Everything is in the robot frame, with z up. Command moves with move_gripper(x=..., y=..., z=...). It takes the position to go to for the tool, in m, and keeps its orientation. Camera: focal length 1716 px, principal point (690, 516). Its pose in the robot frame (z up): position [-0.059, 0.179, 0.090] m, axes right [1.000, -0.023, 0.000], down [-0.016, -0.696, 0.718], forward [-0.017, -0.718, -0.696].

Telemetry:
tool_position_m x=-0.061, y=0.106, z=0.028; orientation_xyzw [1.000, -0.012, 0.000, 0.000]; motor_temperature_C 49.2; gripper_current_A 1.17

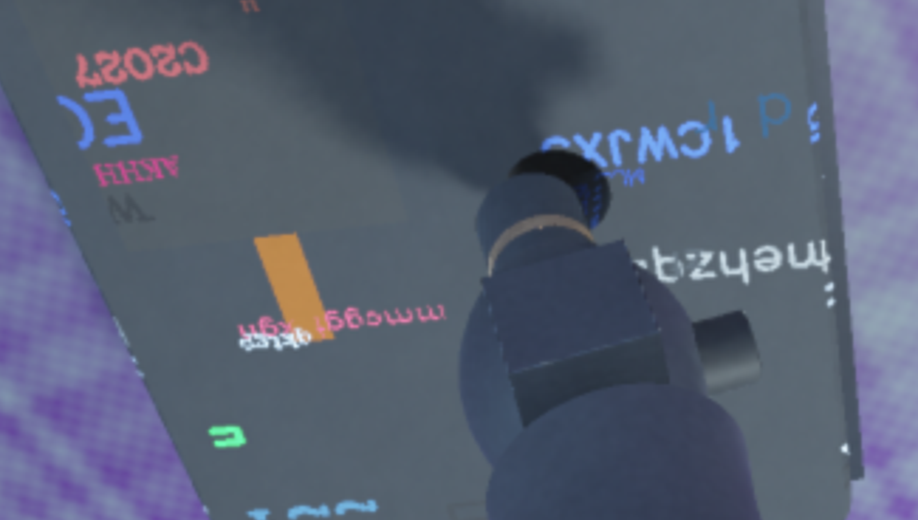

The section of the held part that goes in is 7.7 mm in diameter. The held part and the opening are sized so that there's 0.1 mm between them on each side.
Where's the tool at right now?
x=-0.061, y=0.106, z=0.028
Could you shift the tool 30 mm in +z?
move_gripper(x=-0.061, y=0.106, z=0.058)
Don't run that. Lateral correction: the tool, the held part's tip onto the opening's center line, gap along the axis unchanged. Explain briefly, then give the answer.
Now at x=-0.061, y=0.106, z=0.028
Move by x=0.002, y=-0.002, z=0.000
x: -0.061 + 0.002 = -0.059
y: 0.106 - 0.002 = 0.104
z: 0.028 + 0.000 = 0.028
Answer: move_gripper(x=-0.059, y=0.104, z=0.028)
